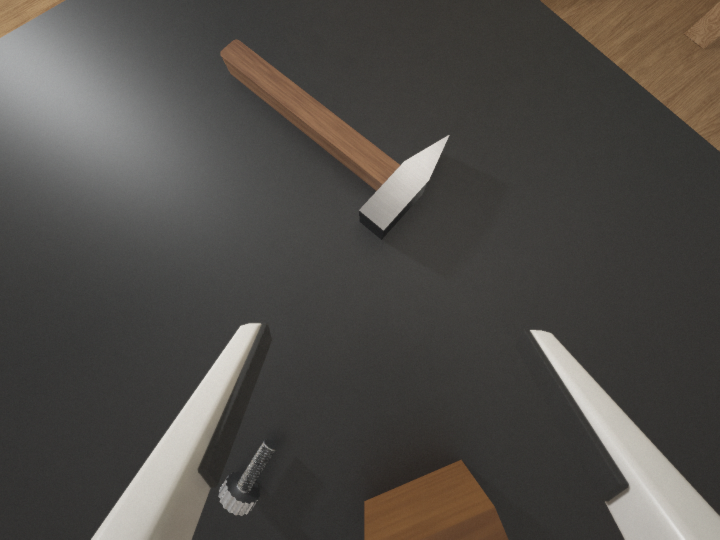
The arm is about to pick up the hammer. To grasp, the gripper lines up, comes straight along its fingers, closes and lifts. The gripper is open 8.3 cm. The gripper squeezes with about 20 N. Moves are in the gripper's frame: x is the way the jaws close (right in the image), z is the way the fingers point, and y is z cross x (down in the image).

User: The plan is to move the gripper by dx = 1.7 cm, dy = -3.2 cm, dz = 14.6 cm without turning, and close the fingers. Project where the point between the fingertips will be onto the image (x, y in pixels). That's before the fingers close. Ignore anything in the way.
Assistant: [405, 146]

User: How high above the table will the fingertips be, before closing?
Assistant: 3.2 cm

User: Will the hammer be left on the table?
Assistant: Yes

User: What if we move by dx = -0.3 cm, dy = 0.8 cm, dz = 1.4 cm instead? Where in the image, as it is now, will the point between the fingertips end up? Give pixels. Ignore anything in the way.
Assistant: [381, 321]
